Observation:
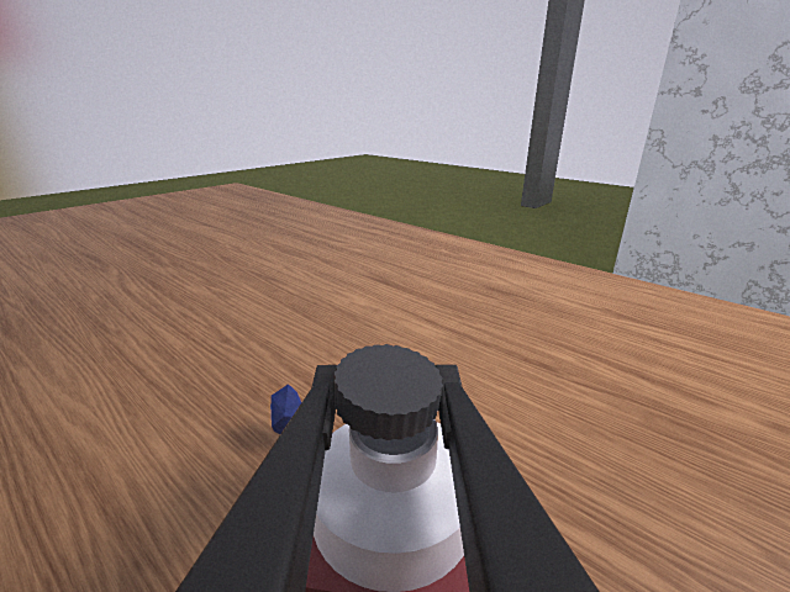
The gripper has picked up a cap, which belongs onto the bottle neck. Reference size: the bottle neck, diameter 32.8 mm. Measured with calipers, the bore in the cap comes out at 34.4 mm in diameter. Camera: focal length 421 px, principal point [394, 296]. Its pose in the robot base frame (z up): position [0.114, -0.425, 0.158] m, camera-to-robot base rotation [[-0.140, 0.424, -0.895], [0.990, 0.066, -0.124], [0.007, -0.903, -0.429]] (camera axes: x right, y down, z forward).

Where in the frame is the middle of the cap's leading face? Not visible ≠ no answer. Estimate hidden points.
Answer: [386, 399]
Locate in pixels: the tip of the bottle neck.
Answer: [393, 426]
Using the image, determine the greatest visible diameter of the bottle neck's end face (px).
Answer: 86 px
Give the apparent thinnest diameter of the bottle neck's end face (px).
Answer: 61 px
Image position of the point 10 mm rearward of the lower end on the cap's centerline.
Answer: [388, 378]
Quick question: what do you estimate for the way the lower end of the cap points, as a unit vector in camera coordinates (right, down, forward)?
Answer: [-0.10, 0.88, 0.47]
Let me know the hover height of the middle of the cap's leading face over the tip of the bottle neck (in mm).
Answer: 10 mm
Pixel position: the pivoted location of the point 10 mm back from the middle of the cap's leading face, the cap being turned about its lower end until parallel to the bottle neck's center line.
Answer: [386, 377]
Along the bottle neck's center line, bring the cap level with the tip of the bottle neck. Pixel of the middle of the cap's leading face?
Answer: [386, 421]
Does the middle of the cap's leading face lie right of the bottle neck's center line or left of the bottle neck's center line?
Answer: left
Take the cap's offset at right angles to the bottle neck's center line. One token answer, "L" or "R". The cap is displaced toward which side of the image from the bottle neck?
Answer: L
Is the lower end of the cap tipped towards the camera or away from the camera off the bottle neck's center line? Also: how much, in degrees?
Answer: away, 3 degrees
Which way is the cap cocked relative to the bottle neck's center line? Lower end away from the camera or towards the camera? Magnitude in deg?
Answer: away, 3 degrees
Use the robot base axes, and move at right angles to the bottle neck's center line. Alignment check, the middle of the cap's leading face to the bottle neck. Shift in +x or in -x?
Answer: +x
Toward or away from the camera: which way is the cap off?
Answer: Away from the camera
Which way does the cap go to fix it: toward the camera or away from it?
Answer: Toward the camera, 3 mm.
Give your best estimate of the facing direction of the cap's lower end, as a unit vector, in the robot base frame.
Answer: [-0.04, -0.10, -0.99]
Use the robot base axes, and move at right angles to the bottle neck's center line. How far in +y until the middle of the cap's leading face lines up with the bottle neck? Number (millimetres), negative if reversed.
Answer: 3
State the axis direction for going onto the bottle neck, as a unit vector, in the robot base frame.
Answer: [0.00, 0.00, -1.00]
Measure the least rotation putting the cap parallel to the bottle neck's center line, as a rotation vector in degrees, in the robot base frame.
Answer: [5, -2, 0]
